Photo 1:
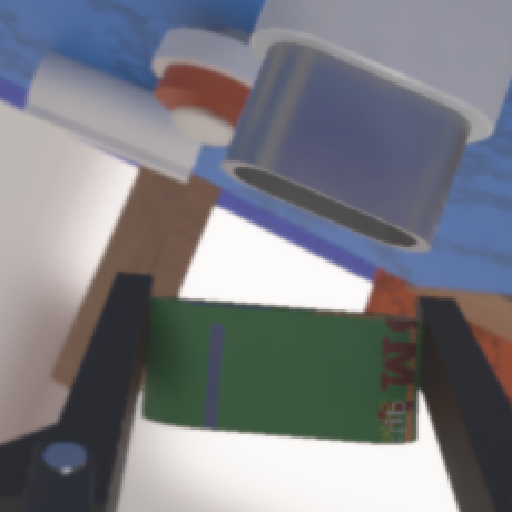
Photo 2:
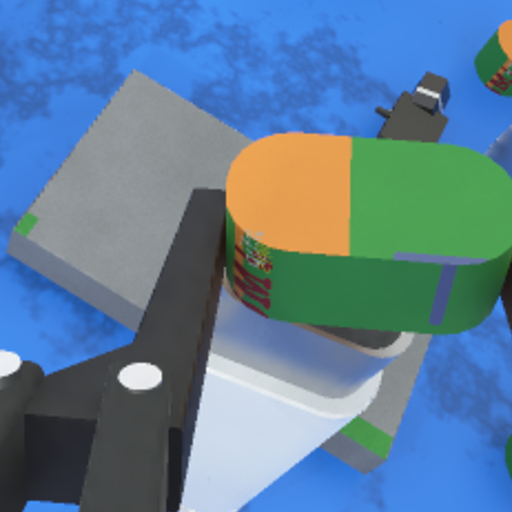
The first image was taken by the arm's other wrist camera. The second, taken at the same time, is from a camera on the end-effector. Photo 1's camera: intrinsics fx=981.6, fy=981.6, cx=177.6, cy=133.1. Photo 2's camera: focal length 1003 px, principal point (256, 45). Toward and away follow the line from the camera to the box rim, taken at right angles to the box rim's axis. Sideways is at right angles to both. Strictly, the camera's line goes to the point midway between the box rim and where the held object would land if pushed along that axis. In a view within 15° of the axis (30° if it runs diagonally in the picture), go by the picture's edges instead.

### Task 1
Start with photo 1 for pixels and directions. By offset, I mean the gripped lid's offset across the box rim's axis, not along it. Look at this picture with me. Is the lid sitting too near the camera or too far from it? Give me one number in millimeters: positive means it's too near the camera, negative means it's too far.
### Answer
+4 mm
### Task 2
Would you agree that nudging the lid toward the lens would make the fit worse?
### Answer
Yes
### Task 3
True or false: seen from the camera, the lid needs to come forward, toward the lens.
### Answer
False
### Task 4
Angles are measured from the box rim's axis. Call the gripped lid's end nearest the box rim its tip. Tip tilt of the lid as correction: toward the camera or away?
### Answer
As correction, the tip should be tilted 8.8° away from the camera.
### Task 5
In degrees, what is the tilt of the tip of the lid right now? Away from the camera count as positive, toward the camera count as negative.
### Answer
-8.8°
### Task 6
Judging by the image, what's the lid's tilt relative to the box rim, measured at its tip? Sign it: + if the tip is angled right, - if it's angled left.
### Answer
-17.0°
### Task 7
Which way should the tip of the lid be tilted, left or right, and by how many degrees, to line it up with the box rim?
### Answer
Right, 17.0 degrees
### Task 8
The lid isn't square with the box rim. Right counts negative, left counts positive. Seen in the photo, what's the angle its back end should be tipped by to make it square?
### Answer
17.0°
